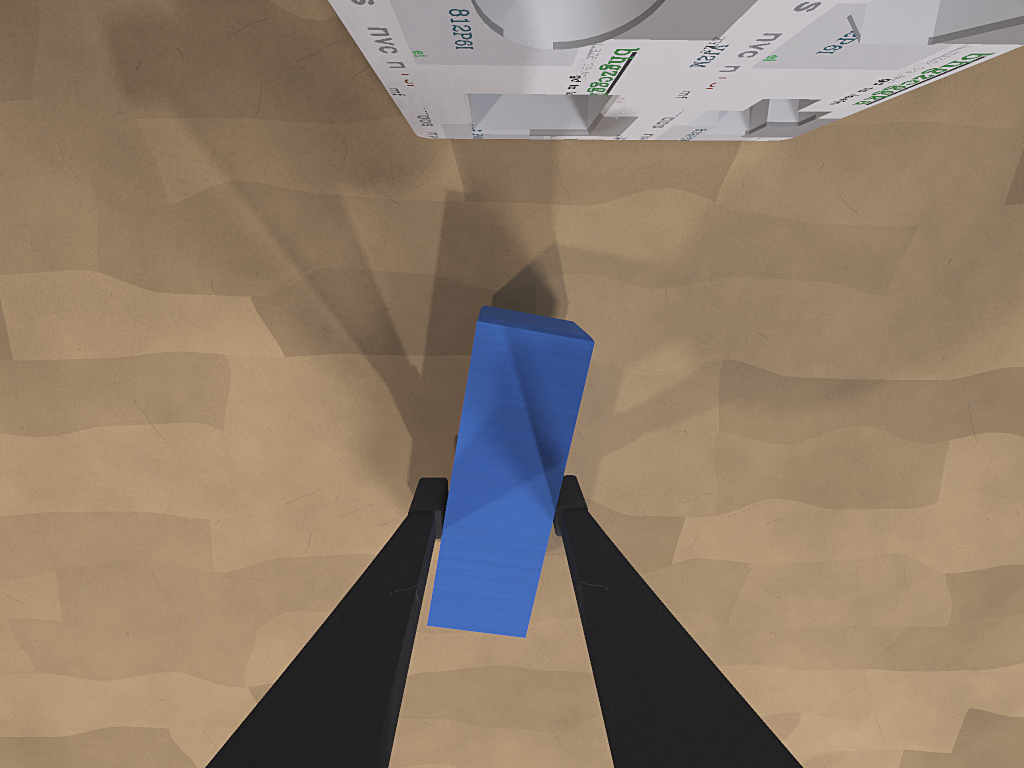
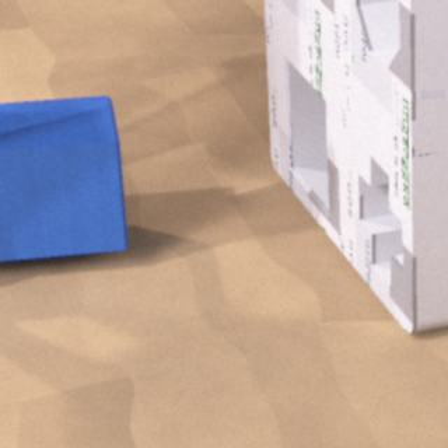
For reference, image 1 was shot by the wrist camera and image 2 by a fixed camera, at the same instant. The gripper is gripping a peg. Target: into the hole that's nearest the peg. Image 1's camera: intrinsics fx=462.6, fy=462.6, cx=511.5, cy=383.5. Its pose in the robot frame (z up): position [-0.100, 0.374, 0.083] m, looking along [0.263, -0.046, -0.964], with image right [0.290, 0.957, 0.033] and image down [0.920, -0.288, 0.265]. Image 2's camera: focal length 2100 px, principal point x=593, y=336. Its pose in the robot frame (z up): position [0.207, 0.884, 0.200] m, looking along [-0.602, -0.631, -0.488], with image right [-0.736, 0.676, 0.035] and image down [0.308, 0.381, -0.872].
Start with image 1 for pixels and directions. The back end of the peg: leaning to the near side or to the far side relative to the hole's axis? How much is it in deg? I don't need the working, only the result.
Near side, 1°

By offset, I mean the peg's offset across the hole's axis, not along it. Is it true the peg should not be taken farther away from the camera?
Yes

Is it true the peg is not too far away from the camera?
No

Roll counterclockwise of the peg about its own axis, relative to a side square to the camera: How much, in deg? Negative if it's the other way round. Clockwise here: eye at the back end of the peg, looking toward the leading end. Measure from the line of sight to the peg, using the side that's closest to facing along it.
-6

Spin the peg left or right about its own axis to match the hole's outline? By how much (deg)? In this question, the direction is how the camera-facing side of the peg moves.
0°

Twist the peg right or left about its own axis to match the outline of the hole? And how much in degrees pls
0°

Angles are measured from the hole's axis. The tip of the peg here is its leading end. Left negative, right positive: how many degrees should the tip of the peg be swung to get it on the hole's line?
-11°

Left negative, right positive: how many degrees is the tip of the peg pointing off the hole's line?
11°
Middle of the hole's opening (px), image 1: x=535, y=117
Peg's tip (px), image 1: x=532, y=319
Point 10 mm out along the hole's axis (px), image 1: x=534, y=155
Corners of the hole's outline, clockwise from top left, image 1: x=466, y=94, x=615, y=96, x=587, y=134, x=473, y=133
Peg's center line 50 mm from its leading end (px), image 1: x=505, y=460
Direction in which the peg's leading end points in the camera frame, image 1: [0.18, -0.95, -0.26]
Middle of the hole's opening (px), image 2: x=306, y=135
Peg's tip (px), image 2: x=120, y=171
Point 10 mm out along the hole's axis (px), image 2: x=275, y=140
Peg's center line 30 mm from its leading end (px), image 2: x=15, y=179
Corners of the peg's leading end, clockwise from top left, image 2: x=112, y=100, x=120, y=143, x=128, y=243, x=120, y=197
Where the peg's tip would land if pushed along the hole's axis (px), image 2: x=306, y=142
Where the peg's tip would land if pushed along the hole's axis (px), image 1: x=534, y=119
